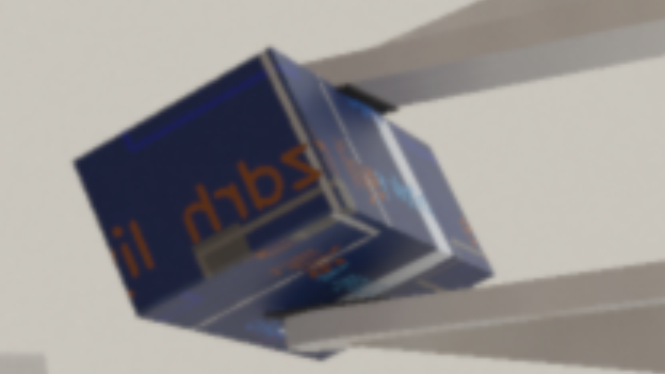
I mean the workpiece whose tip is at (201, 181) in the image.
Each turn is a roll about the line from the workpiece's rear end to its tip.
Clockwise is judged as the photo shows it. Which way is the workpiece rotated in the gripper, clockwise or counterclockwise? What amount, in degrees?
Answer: Counterclockwise, 18°
